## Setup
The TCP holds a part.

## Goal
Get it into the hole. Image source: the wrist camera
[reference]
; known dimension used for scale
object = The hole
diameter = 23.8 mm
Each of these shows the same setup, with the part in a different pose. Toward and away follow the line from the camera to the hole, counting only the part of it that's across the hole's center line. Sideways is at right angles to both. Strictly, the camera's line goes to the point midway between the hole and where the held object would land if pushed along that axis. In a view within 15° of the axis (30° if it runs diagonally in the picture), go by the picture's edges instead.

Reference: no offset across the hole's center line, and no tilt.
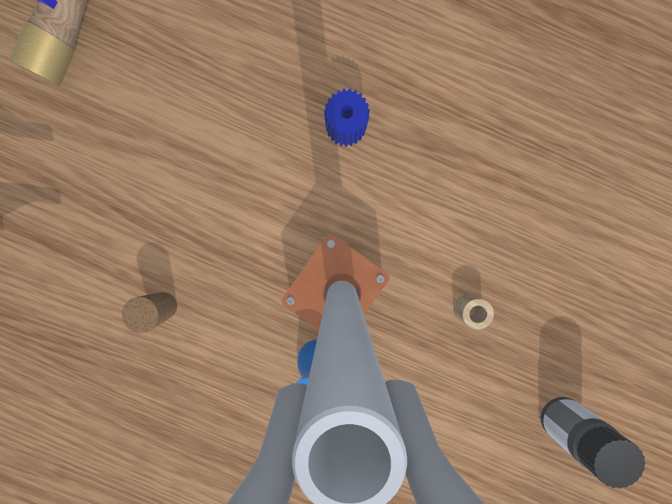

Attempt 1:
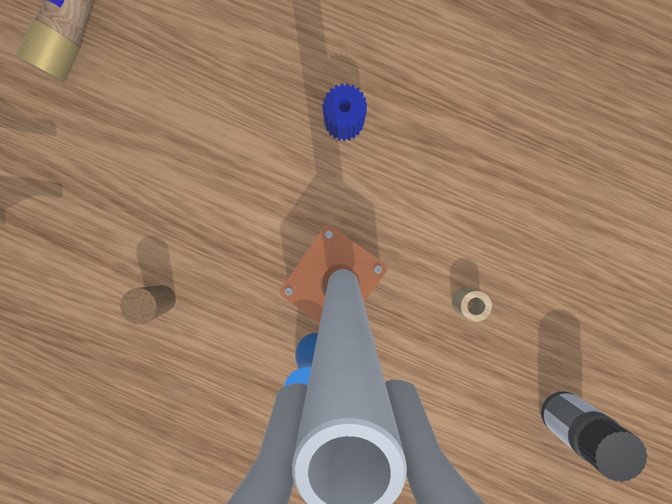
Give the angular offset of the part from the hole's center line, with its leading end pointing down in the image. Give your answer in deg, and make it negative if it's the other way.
-5

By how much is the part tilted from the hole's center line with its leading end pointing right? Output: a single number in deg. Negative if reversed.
0

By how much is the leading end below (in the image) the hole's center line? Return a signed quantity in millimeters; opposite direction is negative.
-1.0

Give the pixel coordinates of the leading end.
x=343, y=283

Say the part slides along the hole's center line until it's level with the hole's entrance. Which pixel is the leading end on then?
x=342, y=281

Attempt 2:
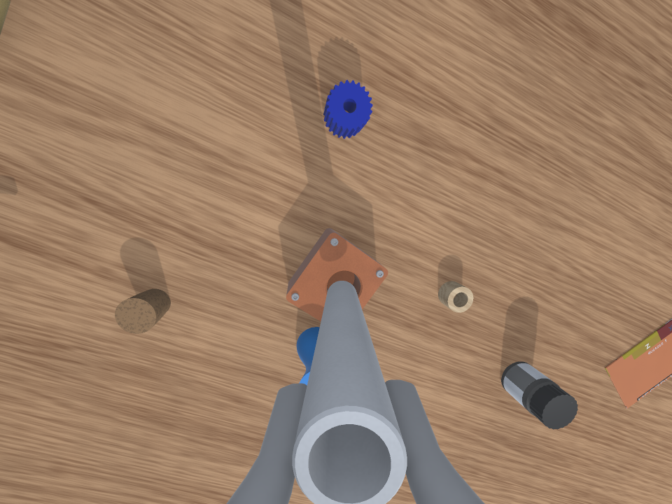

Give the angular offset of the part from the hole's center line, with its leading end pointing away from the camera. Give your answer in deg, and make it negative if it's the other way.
10

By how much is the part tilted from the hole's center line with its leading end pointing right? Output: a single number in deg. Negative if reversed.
4

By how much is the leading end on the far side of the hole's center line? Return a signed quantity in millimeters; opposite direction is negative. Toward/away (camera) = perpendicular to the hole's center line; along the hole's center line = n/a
-2.4

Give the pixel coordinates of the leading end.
x=341, y=295

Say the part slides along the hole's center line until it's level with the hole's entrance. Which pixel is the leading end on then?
x=338, y=286

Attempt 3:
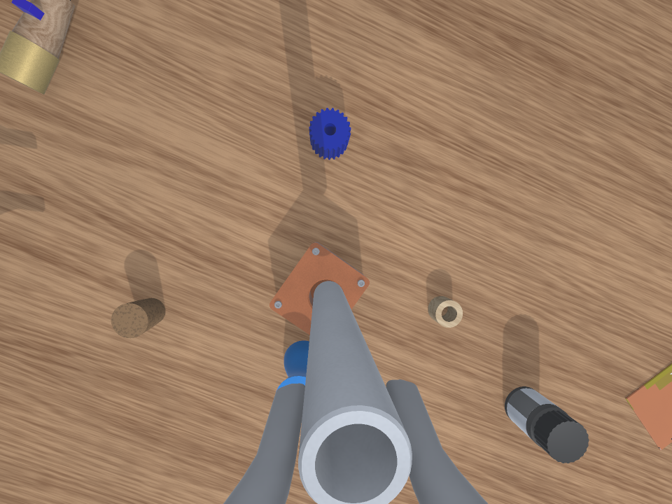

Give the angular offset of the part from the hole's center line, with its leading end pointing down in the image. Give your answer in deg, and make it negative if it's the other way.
0

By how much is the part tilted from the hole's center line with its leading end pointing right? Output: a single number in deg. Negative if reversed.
0

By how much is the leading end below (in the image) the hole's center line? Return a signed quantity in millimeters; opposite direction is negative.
-5.3

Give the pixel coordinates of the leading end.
x=328, y=295

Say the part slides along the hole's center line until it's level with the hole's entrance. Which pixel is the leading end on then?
x=327, y=289

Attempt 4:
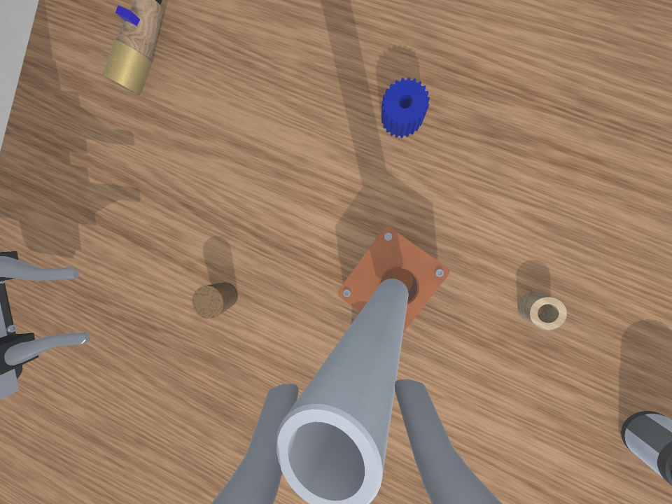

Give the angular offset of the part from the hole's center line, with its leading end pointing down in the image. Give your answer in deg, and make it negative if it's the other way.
-1

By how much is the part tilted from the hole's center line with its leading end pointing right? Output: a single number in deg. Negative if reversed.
8

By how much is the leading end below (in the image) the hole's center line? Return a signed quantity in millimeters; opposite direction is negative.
2.6

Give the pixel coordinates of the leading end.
x=392, y=293

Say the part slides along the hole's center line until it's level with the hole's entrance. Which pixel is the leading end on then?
x=391, y=290

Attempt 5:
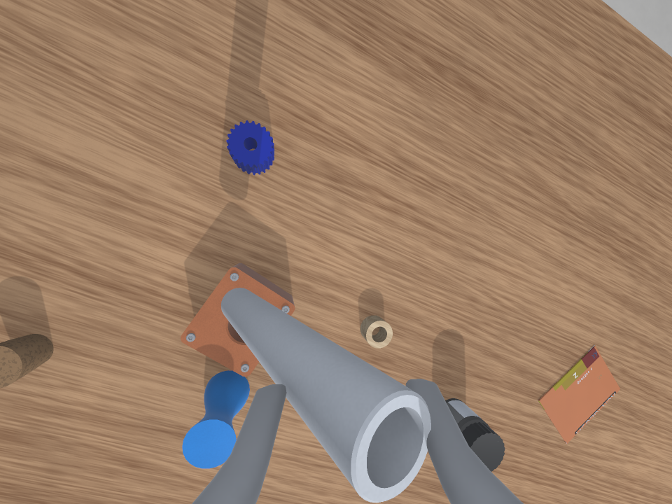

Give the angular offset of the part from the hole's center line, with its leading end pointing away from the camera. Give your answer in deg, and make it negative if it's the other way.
9

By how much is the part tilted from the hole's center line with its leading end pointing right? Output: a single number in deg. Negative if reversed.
-17

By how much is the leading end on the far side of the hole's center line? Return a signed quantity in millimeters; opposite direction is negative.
-16.3

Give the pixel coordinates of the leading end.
x=238, y=304

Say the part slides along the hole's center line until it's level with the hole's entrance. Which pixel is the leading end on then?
x=243, y=296

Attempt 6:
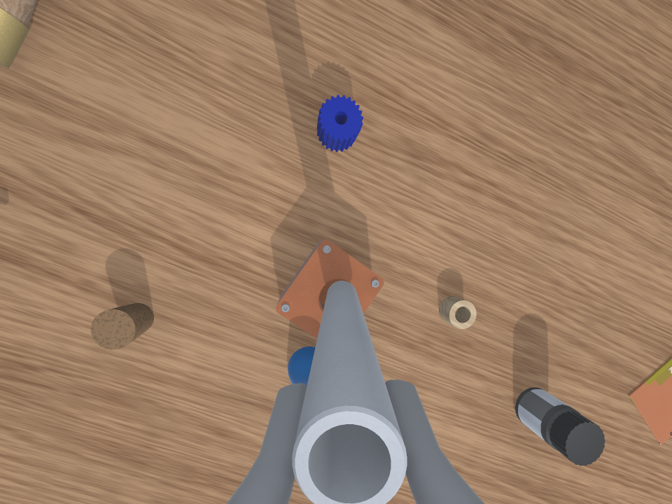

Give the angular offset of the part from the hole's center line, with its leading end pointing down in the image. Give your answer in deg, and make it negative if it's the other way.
-1

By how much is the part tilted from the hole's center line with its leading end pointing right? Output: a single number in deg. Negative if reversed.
8

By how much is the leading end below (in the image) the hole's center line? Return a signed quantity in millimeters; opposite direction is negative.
-3.3

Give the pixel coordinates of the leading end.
x=341, y=295

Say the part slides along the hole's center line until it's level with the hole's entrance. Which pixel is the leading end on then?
x=340, y=293

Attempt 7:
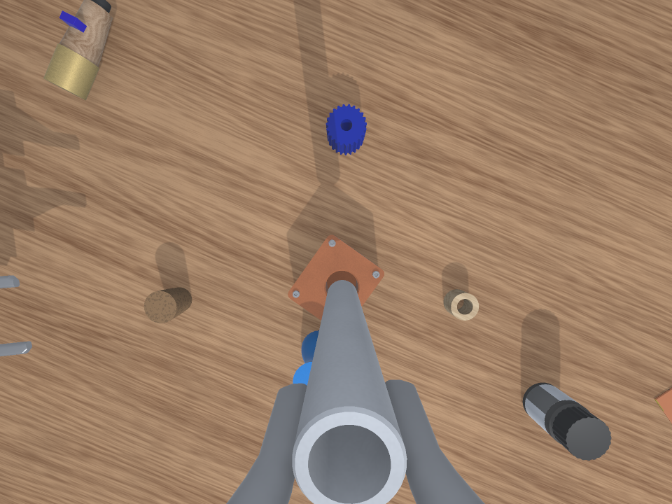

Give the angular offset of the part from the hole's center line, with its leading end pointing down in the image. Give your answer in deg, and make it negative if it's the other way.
0

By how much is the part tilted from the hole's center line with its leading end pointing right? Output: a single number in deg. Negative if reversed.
0

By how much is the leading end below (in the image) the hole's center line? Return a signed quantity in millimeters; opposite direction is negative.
-0.4

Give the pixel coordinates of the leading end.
x=342, y=294

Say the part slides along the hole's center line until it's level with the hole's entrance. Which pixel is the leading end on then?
x=341, y=286
